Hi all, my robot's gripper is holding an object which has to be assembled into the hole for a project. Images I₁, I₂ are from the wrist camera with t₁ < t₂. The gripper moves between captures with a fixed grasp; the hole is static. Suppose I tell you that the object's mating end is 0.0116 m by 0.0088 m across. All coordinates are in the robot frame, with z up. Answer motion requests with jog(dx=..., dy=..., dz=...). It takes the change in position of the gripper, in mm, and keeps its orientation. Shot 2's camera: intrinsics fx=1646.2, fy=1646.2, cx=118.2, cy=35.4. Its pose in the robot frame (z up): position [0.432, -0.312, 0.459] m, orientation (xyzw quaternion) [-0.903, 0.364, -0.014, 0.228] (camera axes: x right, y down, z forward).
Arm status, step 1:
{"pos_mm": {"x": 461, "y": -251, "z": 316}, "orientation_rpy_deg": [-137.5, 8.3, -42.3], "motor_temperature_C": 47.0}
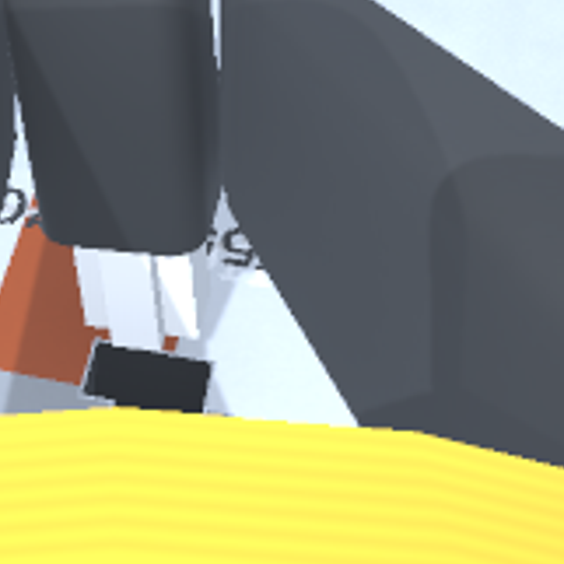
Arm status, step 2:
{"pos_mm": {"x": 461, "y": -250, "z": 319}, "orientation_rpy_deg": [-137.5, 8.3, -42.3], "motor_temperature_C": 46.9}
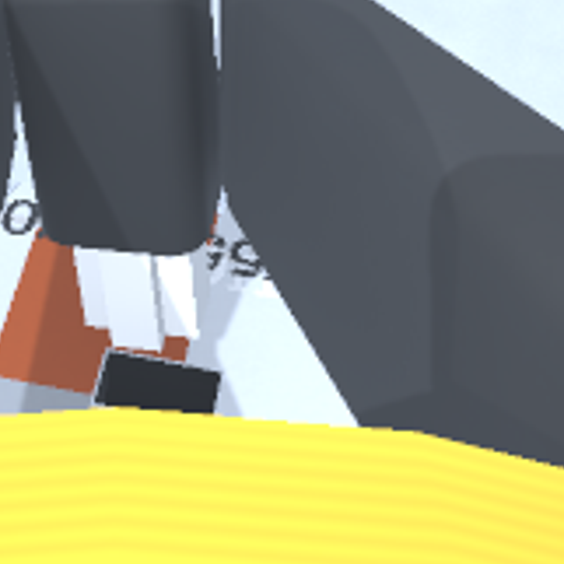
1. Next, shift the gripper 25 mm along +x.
jog(dx=25, dy=0, dz=0)
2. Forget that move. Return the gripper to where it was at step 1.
jog(dx=0, dy=-1, dz=-3)
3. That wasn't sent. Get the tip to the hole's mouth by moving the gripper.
jog(dx=-5, dy=-6, dz=-3)
